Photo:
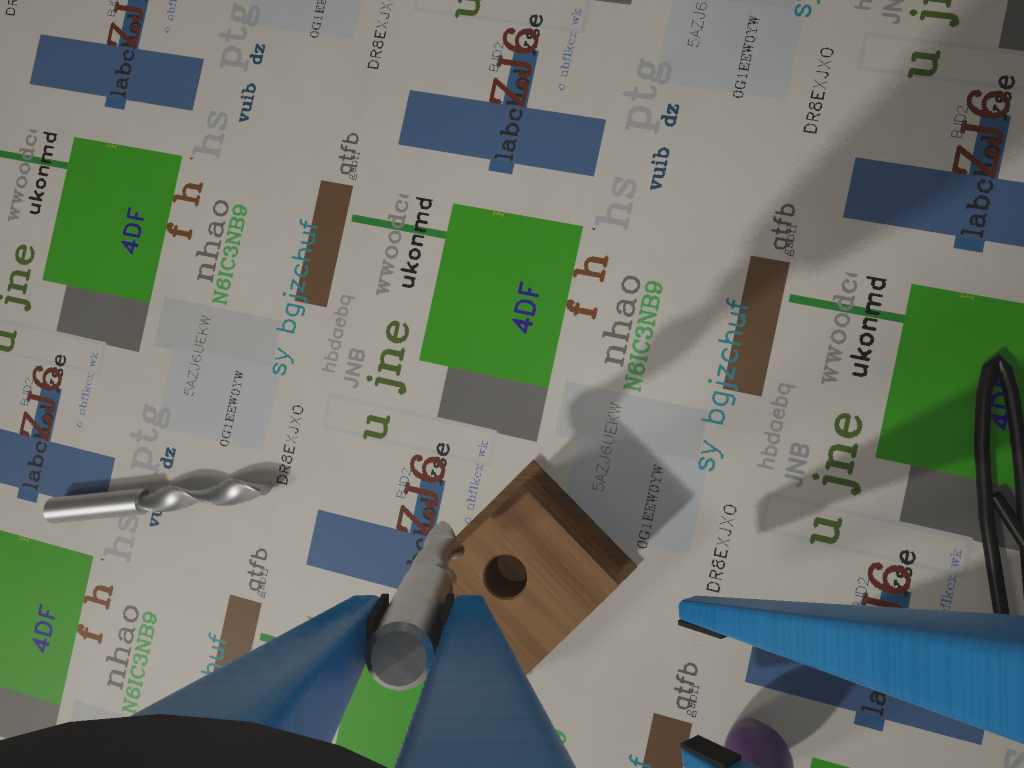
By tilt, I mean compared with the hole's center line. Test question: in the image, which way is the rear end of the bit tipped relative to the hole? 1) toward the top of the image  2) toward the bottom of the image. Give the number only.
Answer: 2
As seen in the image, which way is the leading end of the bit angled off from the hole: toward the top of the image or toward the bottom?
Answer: top
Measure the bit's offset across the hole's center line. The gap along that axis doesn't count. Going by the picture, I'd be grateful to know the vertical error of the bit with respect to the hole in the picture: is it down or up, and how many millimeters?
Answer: Up, 13.8 mm
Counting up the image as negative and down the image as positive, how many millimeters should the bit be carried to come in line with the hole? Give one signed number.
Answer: +13.8 mm
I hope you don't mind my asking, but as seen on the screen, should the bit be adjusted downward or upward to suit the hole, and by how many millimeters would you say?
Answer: Downward, 13.8 mm
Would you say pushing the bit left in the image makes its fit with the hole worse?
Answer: Yes
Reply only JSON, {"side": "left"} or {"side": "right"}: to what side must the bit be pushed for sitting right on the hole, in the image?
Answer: {"side": "right"}
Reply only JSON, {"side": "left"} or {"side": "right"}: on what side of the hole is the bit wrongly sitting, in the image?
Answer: {"side": "left"}
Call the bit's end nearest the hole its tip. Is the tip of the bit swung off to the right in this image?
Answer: No.
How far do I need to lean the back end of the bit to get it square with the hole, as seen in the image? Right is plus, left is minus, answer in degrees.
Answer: -9°
